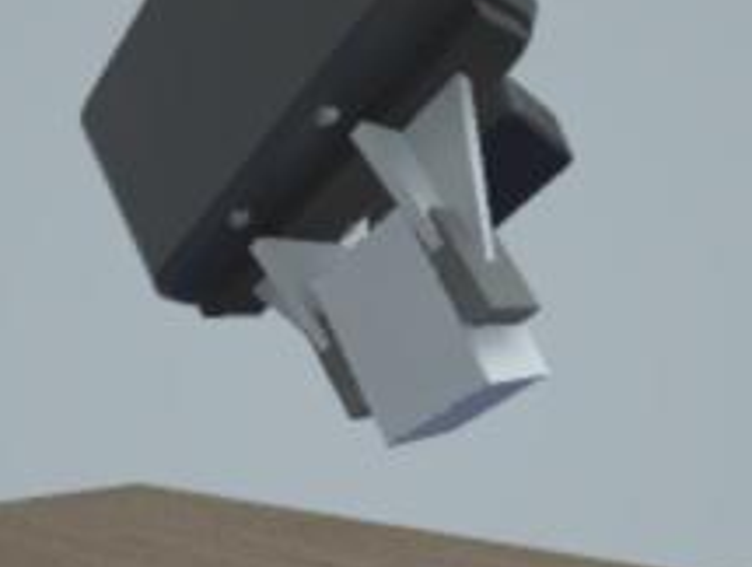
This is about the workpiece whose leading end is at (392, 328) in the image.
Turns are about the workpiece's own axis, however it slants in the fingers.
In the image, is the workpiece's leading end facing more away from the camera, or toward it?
Toward
